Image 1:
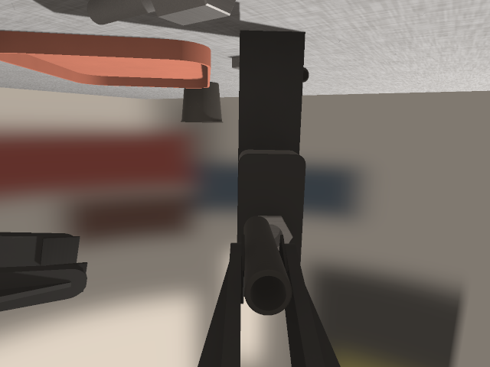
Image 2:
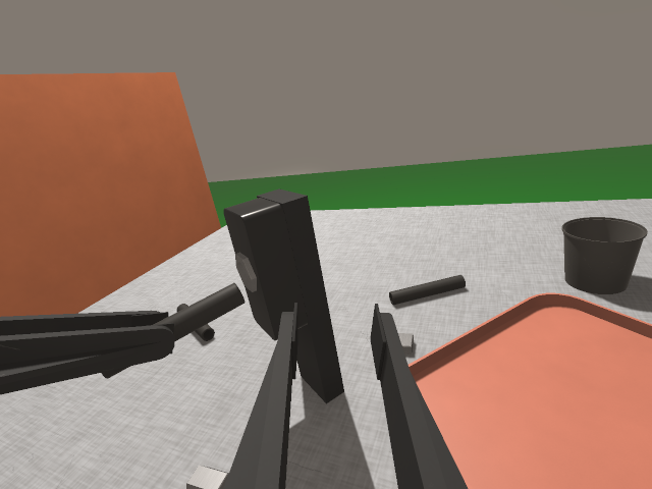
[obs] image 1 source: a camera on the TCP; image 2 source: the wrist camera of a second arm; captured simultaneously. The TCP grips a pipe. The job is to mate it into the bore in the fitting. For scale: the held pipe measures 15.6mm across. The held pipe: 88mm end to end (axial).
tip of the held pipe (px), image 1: (256, 228)
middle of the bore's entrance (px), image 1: (269, 237)
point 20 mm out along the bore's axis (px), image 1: (272, 249)
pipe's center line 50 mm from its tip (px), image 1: (261, 255)
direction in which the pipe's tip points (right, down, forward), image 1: [-0.02, -0.10, 1.00]
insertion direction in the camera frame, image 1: [-0.02, -0.19, 0.98]
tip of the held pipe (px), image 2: (239, 292)
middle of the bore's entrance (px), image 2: (243, 273)
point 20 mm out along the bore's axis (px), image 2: (215, 284)
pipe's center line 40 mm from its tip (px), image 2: (181, 323)
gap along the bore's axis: 8.7 mm
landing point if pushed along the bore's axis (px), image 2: (250, 287)
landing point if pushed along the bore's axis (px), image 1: (256, 224)
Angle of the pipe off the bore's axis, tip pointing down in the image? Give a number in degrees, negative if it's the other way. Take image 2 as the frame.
-5
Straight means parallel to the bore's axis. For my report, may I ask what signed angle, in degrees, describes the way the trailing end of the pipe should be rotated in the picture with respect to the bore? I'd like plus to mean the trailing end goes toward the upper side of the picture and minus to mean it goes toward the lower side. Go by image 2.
+5°
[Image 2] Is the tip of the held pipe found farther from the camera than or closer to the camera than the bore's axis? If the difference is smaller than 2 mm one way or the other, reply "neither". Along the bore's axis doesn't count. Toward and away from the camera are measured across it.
closer
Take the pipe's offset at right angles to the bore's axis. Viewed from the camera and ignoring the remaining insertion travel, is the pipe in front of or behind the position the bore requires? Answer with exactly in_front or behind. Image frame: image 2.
in_front
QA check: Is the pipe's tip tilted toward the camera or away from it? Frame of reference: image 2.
The tip is tilted 2° toward the camera.
